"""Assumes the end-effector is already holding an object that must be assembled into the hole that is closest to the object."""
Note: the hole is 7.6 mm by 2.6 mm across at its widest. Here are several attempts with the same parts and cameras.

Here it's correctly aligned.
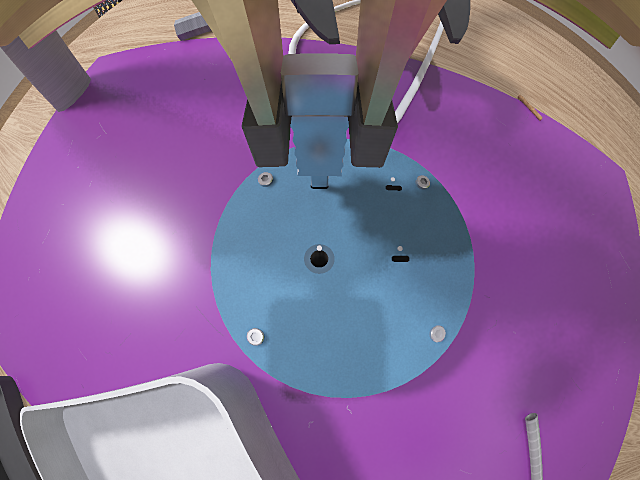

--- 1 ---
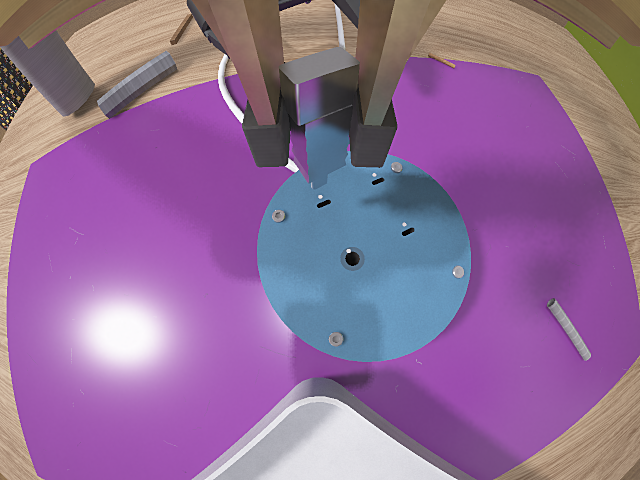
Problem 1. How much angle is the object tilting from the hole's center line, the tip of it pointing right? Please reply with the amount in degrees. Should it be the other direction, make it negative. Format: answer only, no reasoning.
0
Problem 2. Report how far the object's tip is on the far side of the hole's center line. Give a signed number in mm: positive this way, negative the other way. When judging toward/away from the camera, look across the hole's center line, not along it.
-3
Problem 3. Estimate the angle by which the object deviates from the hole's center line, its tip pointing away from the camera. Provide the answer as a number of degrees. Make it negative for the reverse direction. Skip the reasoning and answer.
0
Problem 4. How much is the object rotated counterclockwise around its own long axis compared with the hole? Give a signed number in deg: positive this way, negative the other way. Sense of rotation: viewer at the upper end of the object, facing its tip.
5
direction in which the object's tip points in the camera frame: [0.02, 0.29, 0.96]

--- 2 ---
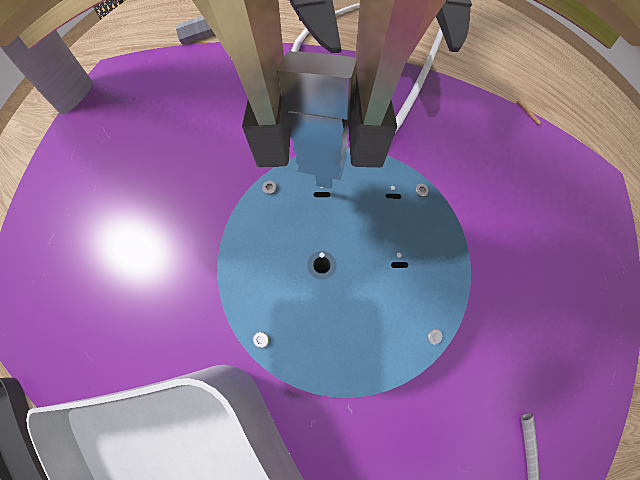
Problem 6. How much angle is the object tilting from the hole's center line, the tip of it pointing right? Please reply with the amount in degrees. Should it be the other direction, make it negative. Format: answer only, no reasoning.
2
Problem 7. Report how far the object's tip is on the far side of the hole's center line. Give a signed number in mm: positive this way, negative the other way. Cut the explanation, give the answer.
1
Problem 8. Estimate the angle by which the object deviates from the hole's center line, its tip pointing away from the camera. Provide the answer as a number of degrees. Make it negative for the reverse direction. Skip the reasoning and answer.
0
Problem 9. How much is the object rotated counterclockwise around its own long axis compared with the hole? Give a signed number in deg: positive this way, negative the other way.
-14
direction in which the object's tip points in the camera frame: [0.06, 0.29, 0.95]

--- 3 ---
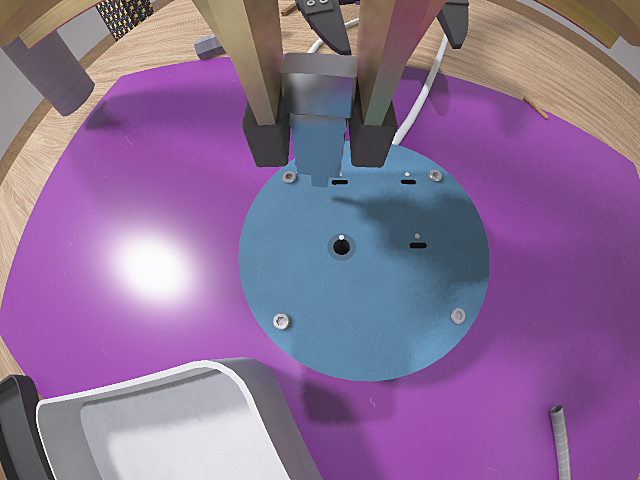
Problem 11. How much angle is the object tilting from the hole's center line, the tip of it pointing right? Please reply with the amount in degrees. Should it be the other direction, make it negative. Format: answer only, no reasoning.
-4
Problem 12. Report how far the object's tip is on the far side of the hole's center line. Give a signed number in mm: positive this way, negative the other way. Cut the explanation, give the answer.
-6
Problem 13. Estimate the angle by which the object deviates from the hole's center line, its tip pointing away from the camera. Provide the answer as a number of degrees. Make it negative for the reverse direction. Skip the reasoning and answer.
5
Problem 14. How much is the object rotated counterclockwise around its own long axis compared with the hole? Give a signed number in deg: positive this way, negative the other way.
-6
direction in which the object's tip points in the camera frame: [0.02, 0.29, 0.96]

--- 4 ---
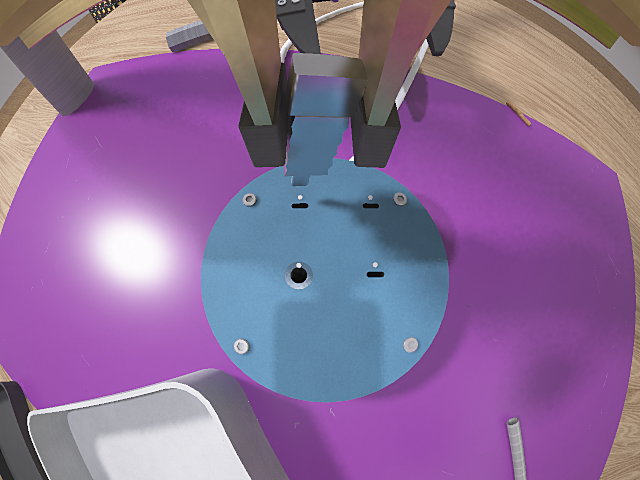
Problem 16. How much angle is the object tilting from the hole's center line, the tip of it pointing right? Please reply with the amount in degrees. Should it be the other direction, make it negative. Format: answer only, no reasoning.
-10
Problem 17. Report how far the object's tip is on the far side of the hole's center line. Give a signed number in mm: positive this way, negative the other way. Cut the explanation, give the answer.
5
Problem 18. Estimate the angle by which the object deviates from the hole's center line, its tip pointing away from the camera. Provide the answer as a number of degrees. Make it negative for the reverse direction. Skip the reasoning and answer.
2
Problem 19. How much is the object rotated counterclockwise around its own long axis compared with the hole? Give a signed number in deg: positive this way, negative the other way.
7
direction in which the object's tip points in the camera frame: [-0.17, 0.28, 0.95]

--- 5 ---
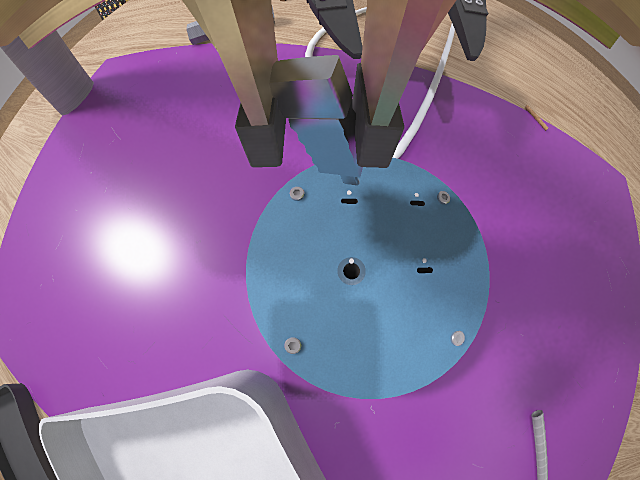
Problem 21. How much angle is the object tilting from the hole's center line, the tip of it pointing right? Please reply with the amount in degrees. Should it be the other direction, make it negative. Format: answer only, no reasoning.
16
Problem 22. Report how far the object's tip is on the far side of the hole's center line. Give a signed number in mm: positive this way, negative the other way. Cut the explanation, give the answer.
4
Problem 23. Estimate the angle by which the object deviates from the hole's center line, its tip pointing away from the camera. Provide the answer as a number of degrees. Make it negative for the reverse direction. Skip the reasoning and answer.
5
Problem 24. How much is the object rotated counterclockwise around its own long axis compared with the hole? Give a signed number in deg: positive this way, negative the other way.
-16
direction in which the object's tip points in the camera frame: [0.31, 0.26, 0.91]

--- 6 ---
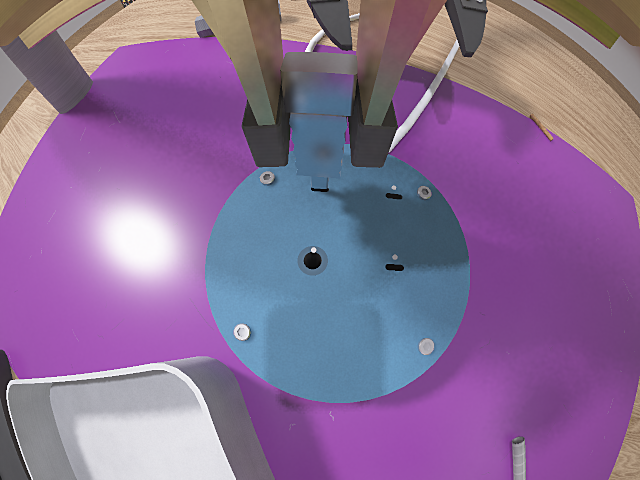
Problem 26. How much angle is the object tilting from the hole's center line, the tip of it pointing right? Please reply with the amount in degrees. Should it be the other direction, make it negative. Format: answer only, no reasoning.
0
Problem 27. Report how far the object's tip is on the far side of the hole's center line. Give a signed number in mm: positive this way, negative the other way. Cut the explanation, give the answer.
0
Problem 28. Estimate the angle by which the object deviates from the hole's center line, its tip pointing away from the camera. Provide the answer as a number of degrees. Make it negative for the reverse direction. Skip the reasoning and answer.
0
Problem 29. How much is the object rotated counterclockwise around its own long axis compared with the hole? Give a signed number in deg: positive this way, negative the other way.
0
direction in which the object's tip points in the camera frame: [0.02, 0.31, 0.95]

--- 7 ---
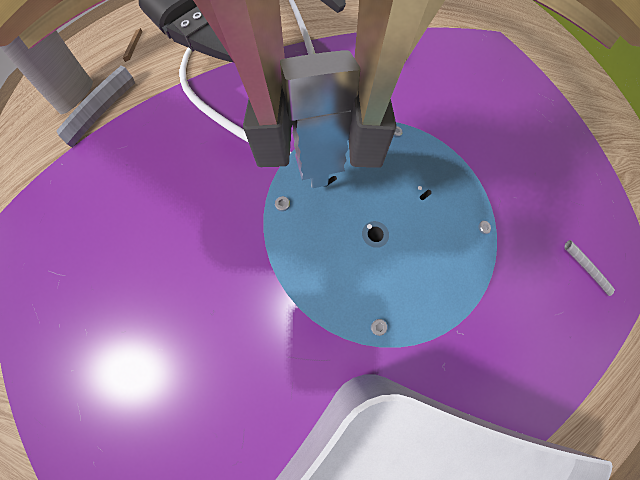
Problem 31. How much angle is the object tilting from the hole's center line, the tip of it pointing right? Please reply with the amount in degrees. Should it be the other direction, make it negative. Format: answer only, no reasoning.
0
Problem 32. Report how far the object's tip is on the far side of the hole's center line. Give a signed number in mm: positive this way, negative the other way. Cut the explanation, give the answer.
-5
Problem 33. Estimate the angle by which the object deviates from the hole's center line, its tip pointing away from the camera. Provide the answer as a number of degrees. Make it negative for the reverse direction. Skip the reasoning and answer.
0
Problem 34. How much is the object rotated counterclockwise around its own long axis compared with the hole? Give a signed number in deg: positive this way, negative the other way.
-23
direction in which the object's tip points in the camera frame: [0.02, 0.29, 0.96]
